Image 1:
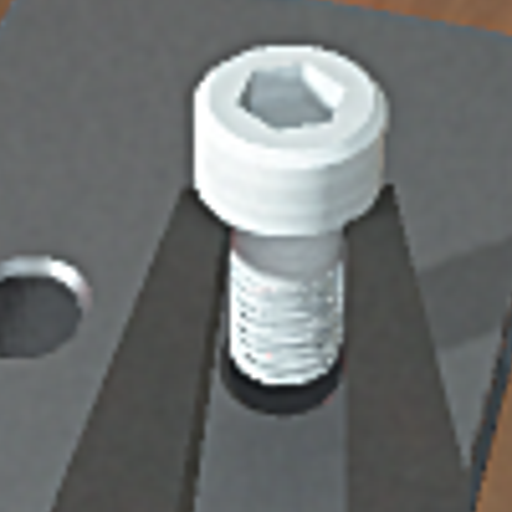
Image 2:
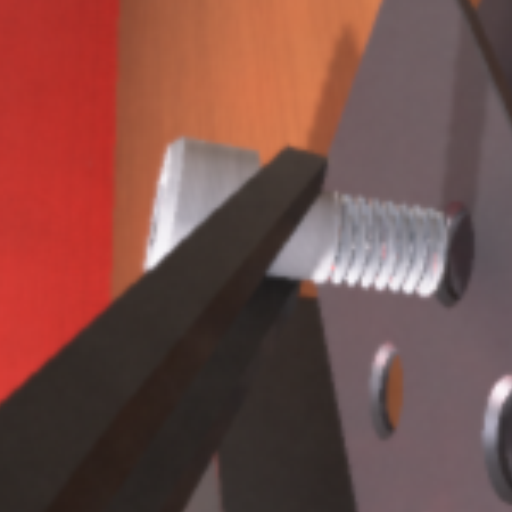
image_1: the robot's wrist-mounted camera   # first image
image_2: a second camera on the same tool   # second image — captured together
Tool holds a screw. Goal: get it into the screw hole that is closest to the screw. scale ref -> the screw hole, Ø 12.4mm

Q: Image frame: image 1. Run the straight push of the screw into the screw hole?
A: No. Tilt the screw's tail end 2° left and 5° closer to the camera, pivoting on its leading end. Then slide it straight in.
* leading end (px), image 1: [285, 347]
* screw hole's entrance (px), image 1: [285, 361]
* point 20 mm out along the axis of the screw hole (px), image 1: [282, 240]
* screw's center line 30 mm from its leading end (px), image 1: [289, 135]
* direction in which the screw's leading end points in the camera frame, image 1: [-0.06, 0.74, 0.67]
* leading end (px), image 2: [433, 253]
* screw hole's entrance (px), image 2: [451, 254]
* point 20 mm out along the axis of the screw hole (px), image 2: [305, 242]
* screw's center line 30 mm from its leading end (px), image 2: [201, 217]
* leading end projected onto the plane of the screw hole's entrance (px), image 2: [451, 254]
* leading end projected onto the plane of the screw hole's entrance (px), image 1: [285, 362]
